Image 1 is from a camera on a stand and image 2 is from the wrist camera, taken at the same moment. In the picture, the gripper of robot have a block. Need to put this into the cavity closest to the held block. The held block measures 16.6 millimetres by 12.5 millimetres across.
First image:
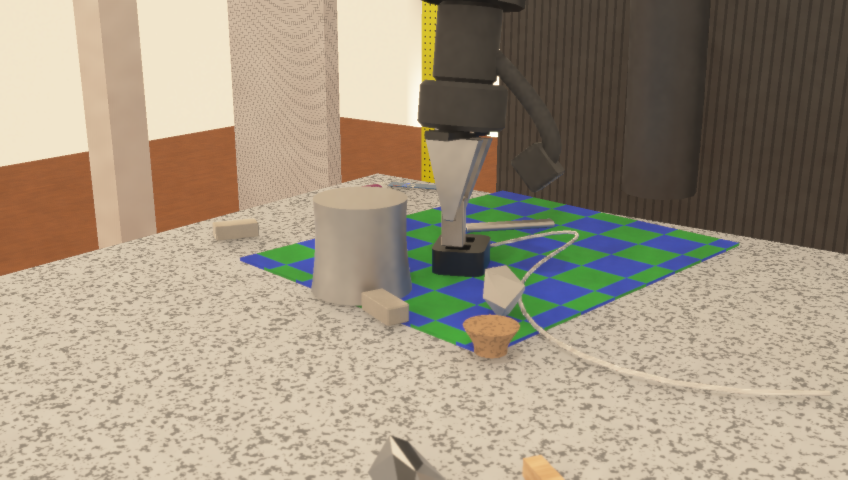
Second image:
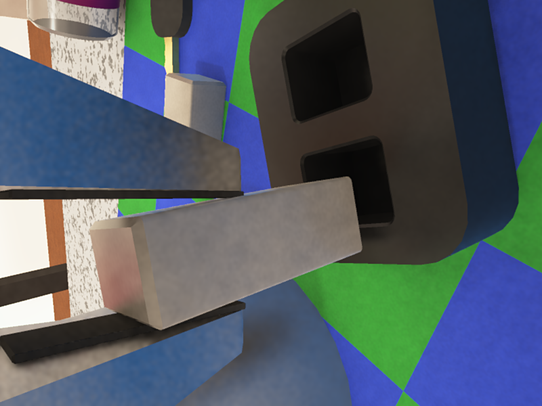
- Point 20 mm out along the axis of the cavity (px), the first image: (458, 221)
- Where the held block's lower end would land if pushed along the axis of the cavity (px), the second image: (333, 212)
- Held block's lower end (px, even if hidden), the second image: (322, 215)

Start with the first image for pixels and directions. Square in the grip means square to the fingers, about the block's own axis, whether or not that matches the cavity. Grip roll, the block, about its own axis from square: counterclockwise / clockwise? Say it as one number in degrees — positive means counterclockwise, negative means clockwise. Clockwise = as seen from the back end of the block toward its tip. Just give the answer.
3.7
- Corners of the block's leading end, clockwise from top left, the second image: (289, 190), (350, 181), (361, 245), (298, 244)

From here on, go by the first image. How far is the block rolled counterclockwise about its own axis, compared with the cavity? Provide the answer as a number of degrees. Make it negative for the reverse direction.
-1.6

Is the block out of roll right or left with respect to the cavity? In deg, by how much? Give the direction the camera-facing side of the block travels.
1.6° left
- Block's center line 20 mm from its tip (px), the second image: (231, 240)
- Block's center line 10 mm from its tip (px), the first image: (453, 231)

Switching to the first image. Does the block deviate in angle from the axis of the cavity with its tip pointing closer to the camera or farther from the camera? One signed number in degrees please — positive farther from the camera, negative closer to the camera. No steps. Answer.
0.9

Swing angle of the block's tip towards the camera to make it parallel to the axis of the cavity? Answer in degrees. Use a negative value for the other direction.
0.9
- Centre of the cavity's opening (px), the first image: (458, 246)
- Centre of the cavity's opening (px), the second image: (342, 186)
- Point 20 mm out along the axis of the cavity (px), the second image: (253, 204)
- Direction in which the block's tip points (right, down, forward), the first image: [-0.01, 0.95, 0.30]
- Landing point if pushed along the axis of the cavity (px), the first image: (453, 248)
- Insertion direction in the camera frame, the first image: [0.00, 0.96, 0.29]
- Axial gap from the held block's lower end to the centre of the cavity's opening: 2.9 mm

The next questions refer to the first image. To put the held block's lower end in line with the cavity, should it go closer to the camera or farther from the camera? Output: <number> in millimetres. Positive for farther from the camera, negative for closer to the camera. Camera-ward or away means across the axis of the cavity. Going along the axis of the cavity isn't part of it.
3.8

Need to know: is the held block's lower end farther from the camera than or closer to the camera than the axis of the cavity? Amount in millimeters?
3.8 mm closer
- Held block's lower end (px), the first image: (453, 244)

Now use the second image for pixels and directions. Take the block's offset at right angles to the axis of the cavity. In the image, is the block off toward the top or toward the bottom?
Bottom

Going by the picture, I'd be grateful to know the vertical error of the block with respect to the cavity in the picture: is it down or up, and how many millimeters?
Down, 4.2 mm
